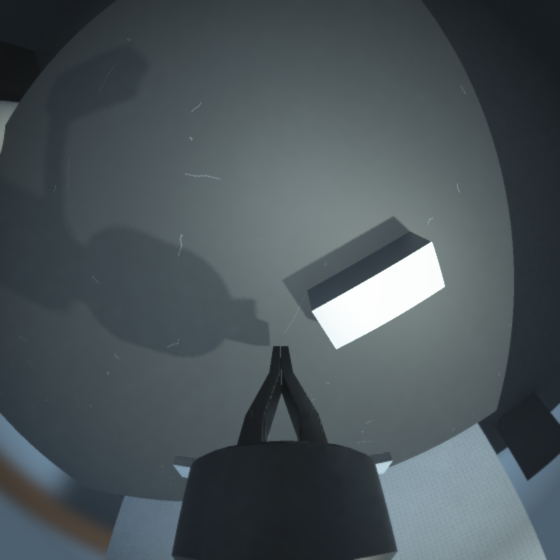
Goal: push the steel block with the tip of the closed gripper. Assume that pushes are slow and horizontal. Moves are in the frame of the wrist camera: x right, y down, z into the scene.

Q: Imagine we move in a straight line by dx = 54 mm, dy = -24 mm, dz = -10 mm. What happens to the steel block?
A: It slides, and turns counterclockwise by about 10° (seen from above).

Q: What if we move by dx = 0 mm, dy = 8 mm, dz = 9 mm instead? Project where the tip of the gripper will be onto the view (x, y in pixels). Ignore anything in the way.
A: (280, 364)

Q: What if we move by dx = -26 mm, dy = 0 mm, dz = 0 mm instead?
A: (244, 357)

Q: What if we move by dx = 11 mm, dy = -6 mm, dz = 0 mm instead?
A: (296, 349)

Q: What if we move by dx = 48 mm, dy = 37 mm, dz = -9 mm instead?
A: (347, 406)
